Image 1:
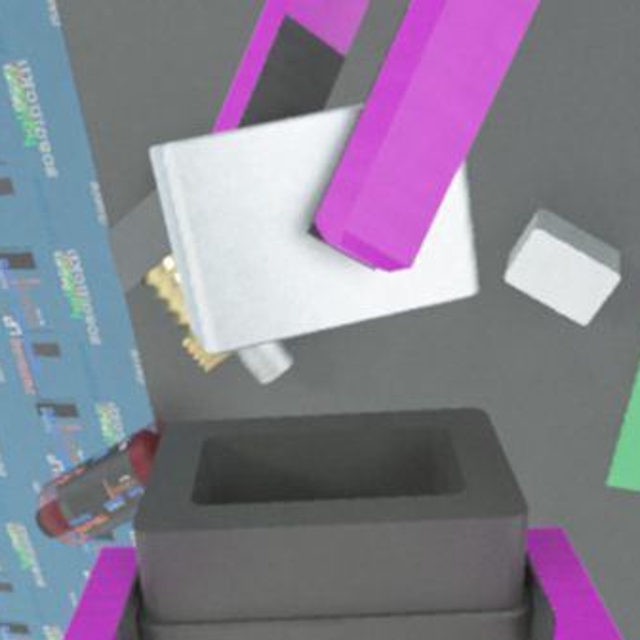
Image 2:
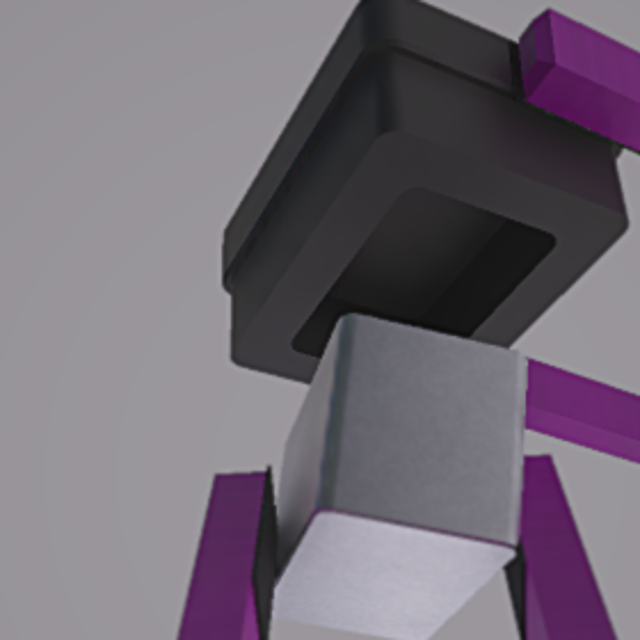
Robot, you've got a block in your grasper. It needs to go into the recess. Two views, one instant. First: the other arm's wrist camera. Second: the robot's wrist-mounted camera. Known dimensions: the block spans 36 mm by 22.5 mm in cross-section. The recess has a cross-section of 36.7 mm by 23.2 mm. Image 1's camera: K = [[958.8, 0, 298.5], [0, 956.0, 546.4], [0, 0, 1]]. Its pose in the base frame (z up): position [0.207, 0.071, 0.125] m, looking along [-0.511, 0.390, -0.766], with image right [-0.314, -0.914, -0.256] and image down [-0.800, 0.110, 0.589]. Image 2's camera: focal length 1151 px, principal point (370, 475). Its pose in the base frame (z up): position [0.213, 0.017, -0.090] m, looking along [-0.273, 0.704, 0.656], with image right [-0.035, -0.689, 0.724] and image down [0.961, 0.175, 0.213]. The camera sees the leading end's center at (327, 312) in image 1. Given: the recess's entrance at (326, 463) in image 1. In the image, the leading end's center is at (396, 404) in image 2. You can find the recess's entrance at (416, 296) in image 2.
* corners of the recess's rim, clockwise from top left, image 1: (204, 436), (446, 425), (469, 493), (188, 506)
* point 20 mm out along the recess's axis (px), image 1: (320, 324)
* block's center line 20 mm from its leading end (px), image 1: (300, 156)
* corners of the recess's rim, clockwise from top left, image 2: (408, 182), (564, 237), (423, 386), (285, 349)
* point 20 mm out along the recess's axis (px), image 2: (427, 417)
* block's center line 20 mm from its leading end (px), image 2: (381, 550)
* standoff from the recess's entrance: 20.1 mm
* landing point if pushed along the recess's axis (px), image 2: (387, 281)
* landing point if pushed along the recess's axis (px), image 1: (333, 447)

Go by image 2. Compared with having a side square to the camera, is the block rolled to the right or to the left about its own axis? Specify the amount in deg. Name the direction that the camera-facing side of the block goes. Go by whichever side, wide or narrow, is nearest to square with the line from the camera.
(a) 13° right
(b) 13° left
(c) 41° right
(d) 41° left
a

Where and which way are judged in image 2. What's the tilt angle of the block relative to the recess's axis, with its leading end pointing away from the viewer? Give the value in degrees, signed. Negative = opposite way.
-4

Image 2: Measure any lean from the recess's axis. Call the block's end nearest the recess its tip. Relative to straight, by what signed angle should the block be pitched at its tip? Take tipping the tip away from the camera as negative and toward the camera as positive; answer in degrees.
-4°

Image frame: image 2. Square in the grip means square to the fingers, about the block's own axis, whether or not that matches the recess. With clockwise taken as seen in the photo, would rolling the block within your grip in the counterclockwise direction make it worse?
No

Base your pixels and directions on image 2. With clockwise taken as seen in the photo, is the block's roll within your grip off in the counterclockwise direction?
No

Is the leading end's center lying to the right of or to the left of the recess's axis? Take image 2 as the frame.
left

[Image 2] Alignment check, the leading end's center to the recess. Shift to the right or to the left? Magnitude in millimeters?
right, 3.8 mm

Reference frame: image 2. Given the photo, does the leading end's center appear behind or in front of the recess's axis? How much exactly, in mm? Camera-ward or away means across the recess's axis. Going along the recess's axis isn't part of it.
in front, 3.6 mm

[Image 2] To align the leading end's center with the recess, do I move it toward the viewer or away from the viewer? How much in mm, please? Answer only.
away, 3.6 mm

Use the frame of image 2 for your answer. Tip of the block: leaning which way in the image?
Right

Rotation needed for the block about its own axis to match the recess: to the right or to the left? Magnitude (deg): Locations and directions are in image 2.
right, 13°

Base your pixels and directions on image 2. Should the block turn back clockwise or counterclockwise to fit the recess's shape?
clockwise

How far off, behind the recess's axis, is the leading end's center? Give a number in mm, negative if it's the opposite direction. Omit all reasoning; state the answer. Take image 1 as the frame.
5.2

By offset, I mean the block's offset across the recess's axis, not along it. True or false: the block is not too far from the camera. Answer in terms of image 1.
False
